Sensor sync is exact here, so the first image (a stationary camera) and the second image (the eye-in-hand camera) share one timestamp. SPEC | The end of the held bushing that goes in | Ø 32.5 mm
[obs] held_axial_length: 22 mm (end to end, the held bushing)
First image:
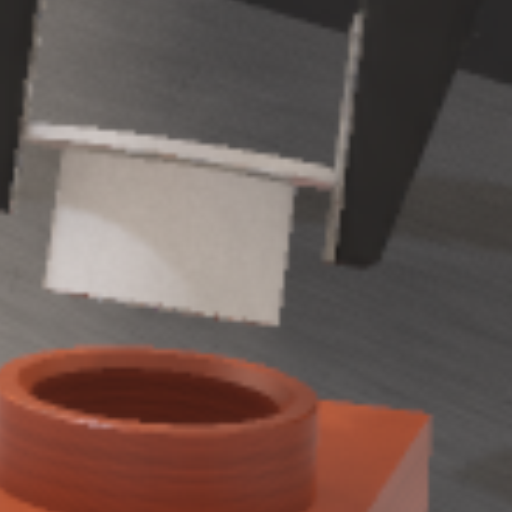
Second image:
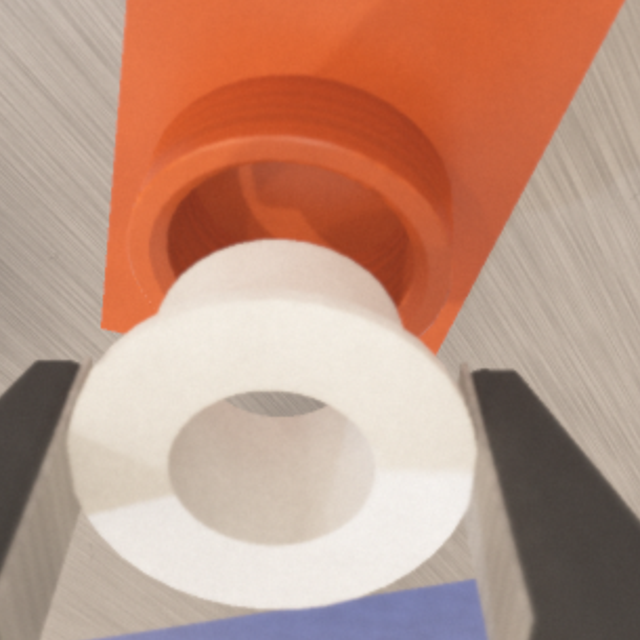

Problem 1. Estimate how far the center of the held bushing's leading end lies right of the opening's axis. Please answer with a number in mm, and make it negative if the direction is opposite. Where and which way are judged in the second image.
0.6
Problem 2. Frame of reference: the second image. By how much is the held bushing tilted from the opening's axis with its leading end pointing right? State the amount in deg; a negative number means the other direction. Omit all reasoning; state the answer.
-4
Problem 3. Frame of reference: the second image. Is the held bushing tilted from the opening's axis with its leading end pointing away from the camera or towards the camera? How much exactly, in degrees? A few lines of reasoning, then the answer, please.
If it were straight, the held bushing would be seen about 51° from end-on
It's seen about 36° from end-on
Its tail end leans 51 - 36 = 15° towards the camera, so its leading end points away from the camera
Final answer: away, 15°
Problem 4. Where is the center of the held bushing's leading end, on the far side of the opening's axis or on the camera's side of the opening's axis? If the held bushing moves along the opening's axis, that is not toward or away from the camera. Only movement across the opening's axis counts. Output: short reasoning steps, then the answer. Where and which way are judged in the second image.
The second image: leading end at [278, 350], opening at [287, 271]
The first image: leading end at [160, 307], opening at [154, 387]
Let g be the gap along the axis, d the offset away from the second image's camera, and s the offset to the right in the second image
s ≈ 0.6 mm
In the second image it looks 10.2 mm out along the axis: 0.71 g + 0.7 d = 10.2
In the first image it looks 11.1 mm out along the axis: 0.97 g - 0.25 d - 0.03 s = 11.1
Solving: g = 12.1 mm, d = 2.3 mm
Final answer: far side
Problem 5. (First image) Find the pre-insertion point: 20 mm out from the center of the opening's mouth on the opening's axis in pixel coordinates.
[159, 248]
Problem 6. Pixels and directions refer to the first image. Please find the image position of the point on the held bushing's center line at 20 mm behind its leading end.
[178, 166]
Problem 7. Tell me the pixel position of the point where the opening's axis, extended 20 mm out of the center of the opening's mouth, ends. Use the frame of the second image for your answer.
[267, 387]
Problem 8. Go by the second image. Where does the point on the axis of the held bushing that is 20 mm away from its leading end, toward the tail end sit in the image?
[272, 456]
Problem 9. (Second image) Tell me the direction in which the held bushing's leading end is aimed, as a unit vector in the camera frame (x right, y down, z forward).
[0.02, -0.50, 0.86]
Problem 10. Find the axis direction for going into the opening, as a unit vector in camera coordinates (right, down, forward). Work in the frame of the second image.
[0.11, -0.70, 0.71]
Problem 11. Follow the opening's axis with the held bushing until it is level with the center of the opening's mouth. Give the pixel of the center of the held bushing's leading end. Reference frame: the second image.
[289, 283]
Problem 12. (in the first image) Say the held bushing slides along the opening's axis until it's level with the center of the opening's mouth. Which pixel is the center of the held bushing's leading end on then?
[157, 391]
